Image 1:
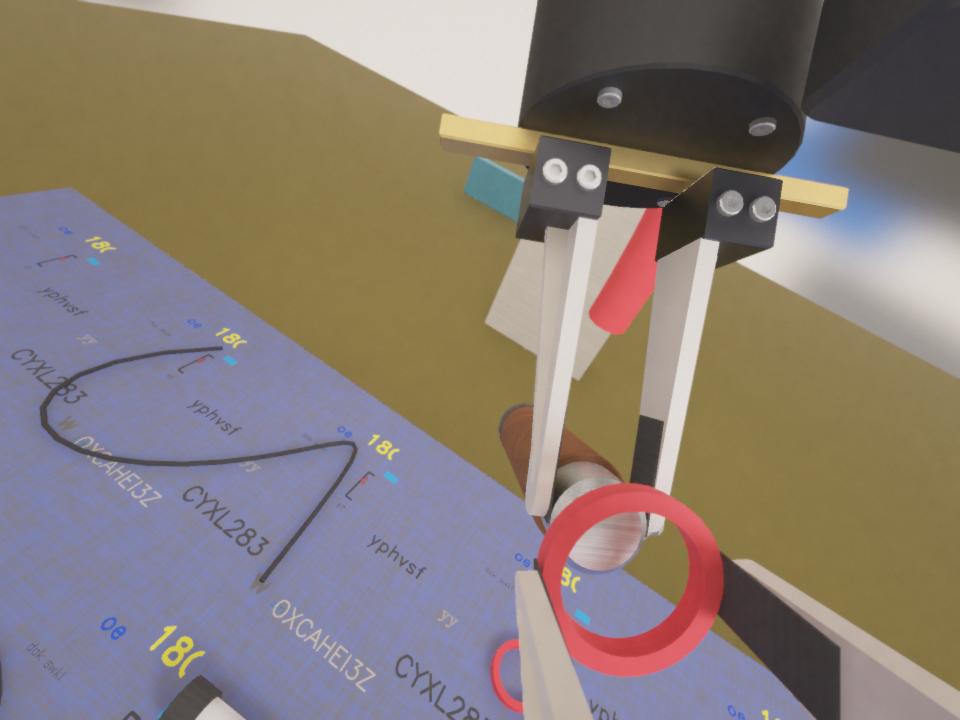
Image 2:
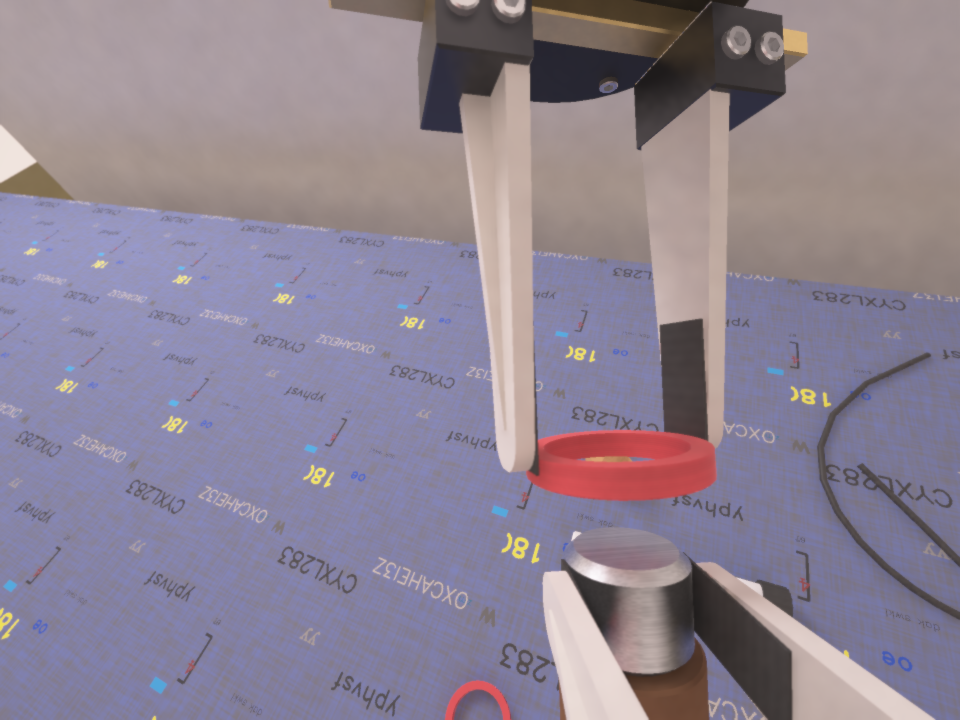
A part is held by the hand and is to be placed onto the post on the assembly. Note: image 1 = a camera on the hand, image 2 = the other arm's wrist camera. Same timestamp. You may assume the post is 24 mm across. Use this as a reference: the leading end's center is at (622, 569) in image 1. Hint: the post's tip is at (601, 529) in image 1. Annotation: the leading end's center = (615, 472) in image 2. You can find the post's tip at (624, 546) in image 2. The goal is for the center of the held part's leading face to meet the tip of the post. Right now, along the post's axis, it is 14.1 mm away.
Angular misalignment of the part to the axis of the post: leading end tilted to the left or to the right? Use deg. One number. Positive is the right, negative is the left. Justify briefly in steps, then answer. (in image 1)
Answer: Leading end at (622, 569)
10 mm back along its center line: (644, 598)
If it were straight, that would be at (642, 597)
The difference has a component of 1.7 px to the right
At about 5.34 px/mm, that's 1.7 / 5.34 = 0.3 mm
Its back end leans asin(0.3 / 10) = 2° that way, so its leading end points to the left
Answer: -2
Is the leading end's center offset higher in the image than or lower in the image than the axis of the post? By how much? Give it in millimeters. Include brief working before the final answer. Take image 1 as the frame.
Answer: Leading end at (622, 569), post at (601, 529)
Gap along the axis ≈ 14.1 mm
Pushed straight on, it lands at (600, 539)
Its miss has a component of 10.1 px toward the bottom of the picture
Scale that way ≈ 4.13 px/mm
Offset = 10.1 / 4.13 = 2.4 mm
Answer: 2.4 mm lower
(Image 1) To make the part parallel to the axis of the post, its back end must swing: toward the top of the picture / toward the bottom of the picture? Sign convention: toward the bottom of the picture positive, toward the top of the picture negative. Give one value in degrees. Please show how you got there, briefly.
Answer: Leading end at (622, 569)
10 mm back along its center line: (644, 598)
If it were straight, that would be at (642, 597)
The difference has a component of 0.5 px toward the bottom of the picture
At about 5.36 px/mm, that's 0.5 / 5.36 = 0.1 mm
Its back end leans asin(0.1 / 10) = 1° that way, so its leading end points toward the top of the picture
Answer: -1
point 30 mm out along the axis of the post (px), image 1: (657, 603)
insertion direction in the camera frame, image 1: [-0.05, -0.03, 1.00]
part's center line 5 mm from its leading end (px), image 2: (614, 447)
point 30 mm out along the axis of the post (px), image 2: (618, 395)
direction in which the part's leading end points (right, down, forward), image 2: [0.07, 1.00, -0.01]
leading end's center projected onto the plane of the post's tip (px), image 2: (618, 541)
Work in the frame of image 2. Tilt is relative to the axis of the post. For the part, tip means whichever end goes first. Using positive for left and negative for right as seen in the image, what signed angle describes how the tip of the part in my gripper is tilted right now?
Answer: -2°
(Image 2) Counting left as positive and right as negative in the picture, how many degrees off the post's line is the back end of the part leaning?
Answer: 2°
